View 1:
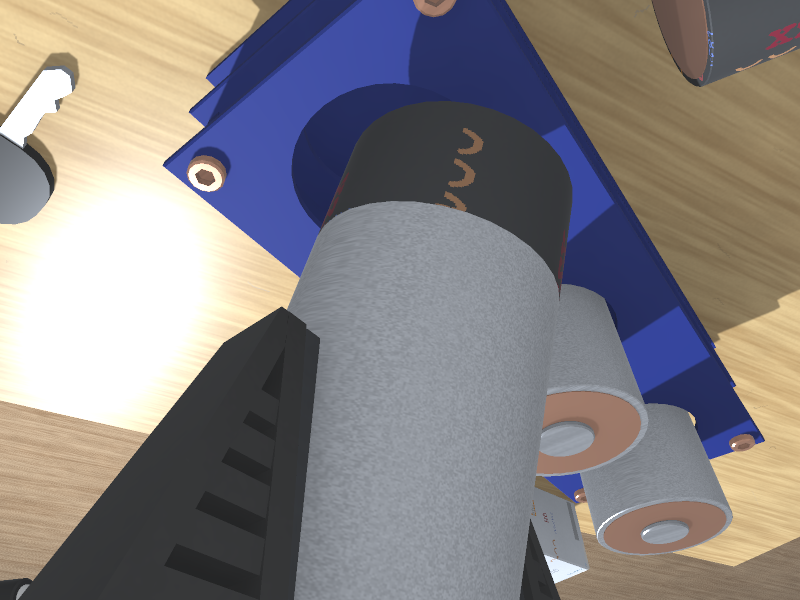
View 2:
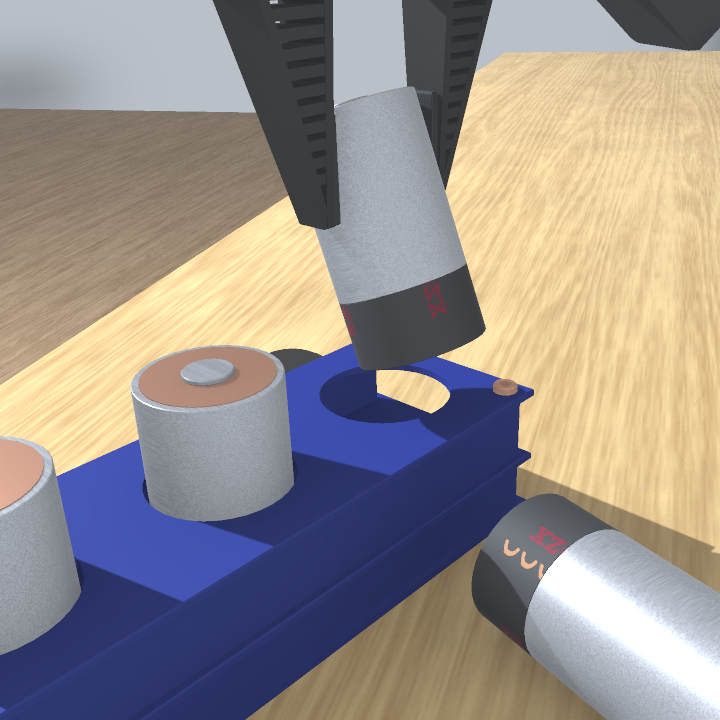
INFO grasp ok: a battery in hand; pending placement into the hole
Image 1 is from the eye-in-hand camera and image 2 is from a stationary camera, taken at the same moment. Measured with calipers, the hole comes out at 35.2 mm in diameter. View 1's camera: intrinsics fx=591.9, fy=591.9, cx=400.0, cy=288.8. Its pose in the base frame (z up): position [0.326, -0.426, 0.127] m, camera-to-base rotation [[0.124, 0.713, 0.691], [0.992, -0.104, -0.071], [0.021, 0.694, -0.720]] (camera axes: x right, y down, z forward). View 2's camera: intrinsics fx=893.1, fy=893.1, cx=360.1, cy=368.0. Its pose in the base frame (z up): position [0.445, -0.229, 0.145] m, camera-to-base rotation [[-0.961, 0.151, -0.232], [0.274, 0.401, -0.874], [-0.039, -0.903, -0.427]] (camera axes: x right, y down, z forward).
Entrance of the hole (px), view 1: [391, 178]
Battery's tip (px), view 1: [458, 190]
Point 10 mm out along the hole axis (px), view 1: [391, 211]
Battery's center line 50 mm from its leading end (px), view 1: [363, 538]
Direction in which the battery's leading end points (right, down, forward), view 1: [0.25, -0.82, 0.52]
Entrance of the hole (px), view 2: [384, 391]
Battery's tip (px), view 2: [422, 348]
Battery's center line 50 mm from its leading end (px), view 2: [362, 153]
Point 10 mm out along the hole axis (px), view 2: [383, 357]
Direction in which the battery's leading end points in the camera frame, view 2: [0.31, 0.93, 0.19]
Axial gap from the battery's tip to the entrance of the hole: 16.1 mm
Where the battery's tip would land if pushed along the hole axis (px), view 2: [423, 405]
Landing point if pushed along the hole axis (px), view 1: [449, 135]
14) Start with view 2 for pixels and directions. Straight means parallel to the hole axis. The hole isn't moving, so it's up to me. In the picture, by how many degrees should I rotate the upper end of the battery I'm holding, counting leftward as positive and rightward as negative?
-16°
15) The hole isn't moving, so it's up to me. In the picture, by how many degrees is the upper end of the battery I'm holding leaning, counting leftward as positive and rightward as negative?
16°
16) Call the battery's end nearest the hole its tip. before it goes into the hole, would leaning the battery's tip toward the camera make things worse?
yes
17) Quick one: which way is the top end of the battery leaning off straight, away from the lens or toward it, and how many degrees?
Away from the lens, 13°
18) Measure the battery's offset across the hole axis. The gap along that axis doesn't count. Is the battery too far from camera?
No
